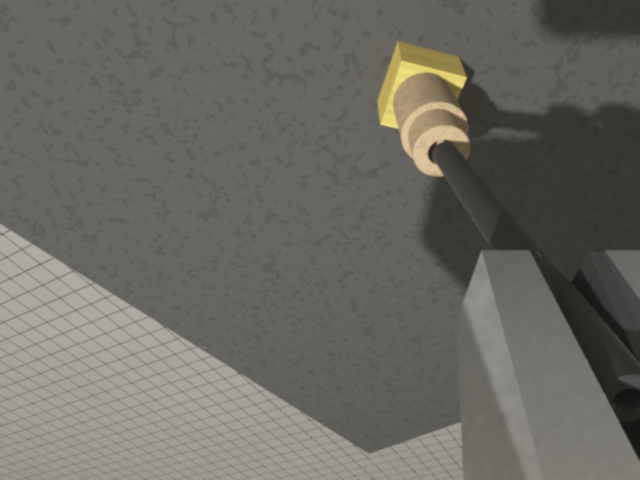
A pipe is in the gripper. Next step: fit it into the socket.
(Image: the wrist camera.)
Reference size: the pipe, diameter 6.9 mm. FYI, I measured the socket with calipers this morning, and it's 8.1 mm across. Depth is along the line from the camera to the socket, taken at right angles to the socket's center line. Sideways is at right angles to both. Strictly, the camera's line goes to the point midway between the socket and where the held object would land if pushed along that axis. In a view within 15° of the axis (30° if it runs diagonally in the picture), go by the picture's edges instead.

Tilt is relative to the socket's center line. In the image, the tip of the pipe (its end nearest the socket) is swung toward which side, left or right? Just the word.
left

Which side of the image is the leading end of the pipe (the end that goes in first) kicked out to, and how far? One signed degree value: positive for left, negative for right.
5°

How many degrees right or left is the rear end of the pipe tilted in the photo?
5° right.

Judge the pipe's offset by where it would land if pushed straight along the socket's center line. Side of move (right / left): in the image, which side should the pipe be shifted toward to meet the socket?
Left

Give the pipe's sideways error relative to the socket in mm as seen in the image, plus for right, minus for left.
+0.7 mm

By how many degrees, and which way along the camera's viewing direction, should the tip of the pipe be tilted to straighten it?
10° toward the camera

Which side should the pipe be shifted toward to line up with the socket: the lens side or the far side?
the far side
